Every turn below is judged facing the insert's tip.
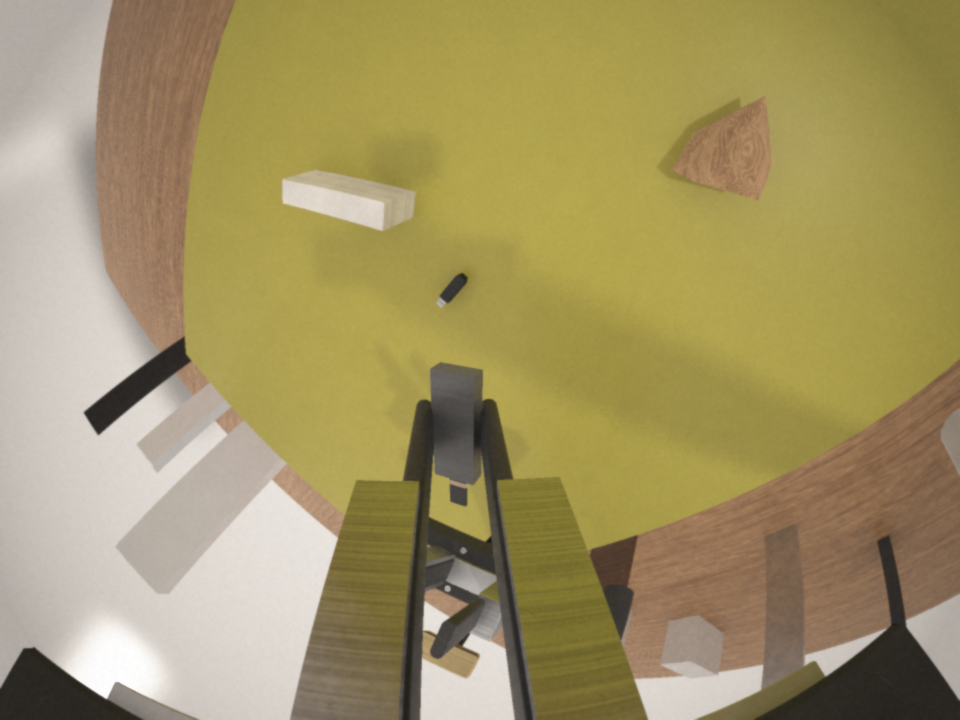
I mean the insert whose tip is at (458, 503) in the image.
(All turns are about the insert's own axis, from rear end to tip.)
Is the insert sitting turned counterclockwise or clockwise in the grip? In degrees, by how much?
27.4° counterclockwise

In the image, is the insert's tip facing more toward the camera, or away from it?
away
